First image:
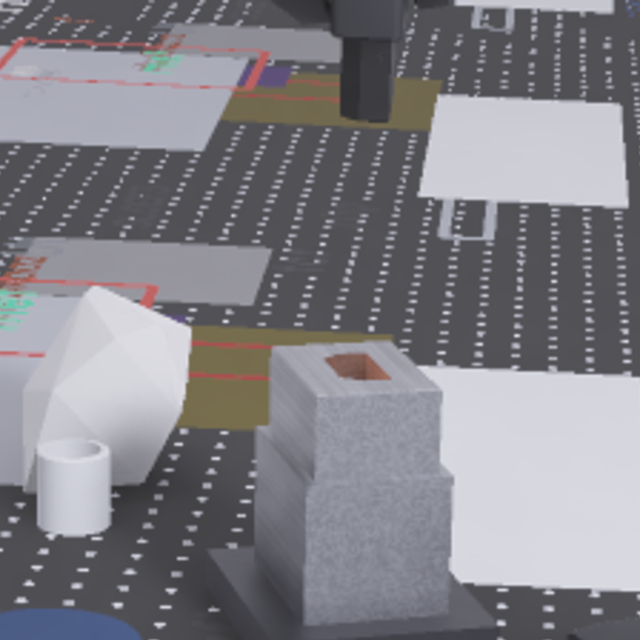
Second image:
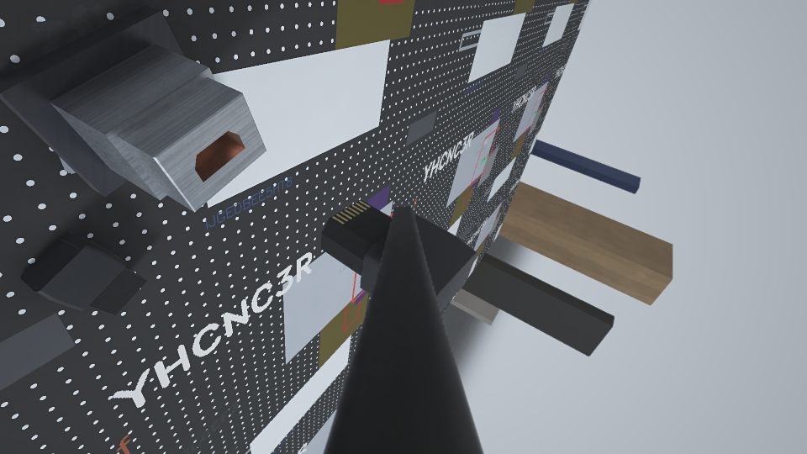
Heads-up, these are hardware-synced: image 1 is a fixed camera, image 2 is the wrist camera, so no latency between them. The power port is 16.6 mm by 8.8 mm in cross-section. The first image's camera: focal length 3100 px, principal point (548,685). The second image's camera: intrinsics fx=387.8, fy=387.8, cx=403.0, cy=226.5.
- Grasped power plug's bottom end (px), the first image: (366,108)
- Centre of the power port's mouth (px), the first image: (355,366)
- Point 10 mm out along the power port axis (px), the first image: (356,311)
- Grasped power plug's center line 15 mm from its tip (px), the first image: (369,21)
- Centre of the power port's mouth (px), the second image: (219,154)
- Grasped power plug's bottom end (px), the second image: (343,221)
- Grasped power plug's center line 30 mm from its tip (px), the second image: (442,282)
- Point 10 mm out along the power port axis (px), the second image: (243,167)
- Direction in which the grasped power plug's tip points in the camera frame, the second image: [-0.80, -0.47, 0.37]
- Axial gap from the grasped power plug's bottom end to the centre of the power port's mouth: 45 mm
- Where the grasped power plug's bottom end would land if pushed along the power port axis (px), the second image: (220,155)
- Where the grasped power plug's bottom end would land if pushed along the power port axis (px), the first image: (359,366)
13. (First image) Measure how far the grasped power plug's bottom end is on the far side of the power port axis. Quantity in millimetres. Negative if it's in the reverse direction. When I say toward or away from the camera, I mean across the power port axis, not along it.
0
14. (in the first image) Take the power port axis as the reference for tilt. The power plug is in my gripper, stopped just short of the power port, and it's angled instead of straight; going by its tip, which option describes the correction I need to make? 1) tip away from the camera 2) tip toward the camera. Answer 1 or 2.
2
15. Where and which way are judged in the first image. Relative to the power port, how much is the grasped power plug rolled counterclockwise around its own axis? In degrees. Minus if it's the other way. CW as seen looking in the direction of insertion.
-19.5
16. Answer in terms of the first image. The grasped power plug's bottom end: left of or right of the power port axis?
Right
